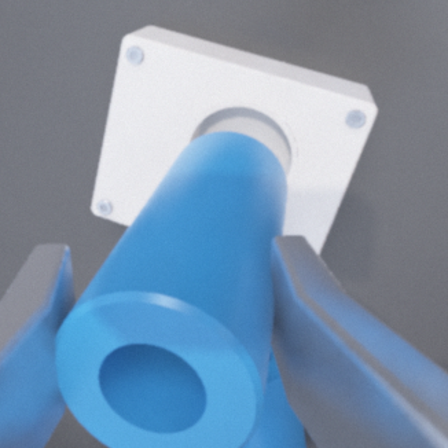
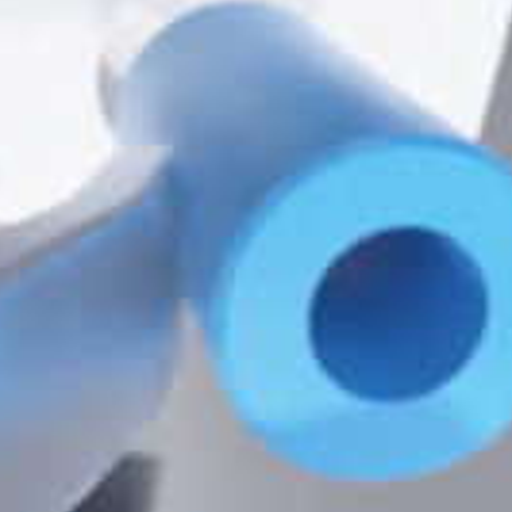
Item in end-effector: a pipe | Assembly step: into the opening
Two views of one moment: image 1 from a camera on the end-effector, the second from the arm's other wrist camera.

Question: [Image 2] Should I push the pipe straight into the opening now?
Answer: Yes. It's lined up and straight, so guide it straight in.
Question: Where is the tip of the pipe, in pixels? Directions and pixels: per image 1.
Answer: (227, 187)
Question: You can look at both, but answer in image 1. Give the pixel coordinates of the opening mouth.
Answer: (238, 156)
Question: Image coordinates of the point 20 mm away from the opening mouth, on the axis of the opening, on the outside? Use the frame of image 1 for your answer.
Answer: (230, 181)
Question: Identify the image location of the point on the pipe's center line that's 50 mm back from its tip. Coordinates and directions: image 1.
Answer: (189, 289)
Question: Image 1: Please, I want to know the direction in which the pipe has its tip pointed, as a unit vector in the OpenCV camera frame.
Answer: [0.24, -0.34, 0.91]
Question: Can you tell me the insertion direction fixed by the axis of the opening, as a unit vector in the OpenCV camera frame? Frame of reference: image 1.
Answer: [0.24, -0.35, 0.91]
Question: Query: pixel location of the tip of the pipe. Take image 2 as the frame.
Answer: (236, 118)
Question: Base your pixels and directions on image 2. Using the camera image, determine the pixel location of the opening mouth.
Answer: (206, 82)
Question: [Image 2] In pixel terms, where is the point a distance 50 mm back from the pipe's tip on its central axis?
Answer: (326, 227)
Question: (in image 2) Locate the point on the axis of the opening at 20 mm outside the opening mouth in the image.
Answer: (230, 110)
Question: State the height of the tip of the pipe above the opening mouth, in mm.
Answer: 25 mm
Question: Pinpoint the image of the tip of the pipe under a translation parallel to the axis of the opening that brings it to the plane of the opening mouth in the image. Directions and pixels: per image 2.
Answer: (206, 82)
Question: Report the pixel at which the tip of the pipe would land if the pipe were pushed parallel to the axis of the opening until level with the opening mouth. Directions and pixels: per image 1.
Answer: (238, 156)
